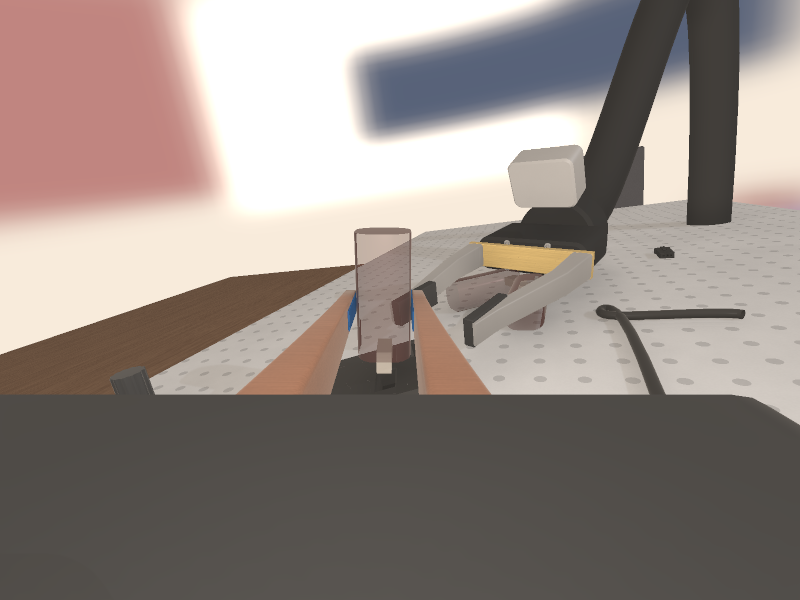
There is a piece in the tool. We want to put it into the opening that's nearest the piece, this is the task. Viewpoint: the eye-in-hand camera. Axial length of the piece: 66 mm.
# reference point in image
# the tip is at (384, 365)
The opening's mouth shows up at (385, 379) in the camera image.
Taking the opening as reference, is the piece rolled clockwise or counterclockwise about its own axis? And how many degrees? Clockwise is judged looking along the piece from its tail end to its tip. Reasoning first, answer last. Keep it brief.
Across its tip, its midline runs from (378, 365) to (391, 365)
Matched to the opening, that would run from (378, 365) to (391, 365)
So it's rolled about 0°
=> 0°
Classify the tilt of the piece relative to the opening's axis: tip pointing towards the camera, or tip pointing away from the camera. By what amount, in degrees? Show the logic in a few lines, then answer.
If it were straight, the piece would be seen about 67° from end-on
It's seen about 63° from end-on
Its tail end leans 67 - 63 = 4° towards the camera, so its tip points away from the camera
=> Away, 4°
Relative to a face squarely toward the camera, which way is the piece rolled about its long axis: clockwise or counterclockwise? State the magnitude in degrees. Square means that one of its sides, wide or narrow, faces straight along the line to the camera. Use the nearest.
Clockwise, 3°
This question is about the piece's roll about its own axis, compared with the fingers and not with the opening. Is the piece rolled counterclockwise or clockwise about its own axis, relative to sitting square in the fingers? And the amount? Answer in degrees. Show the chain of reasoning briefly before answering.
Across its tip, its midline runs from (378, 365) to (391, 365)
Square in the fingers, that would run from (378, 365) to (391, 365)
So it's rolled about 0°
=> 0°
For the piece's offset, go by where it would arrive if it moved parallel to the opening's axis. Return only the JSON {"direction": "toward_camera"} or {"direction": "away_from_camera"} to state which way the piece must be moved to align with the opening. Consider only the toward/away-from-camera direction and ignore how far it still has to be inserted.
{"direction": "toward_camera"}
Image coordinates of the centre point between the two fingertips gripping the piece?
(384, 297)
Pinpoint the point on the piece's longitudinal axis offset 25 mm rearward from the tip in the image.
(384, 317)
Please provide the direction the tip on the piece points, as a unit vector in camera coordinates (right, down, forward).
[0.00, 0.96, 0.29]
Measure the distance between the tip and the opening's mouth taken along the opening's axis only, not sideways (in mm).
4.7 mm
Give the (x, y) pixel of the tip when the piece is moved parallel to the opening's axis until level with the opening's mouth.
(387, 373)
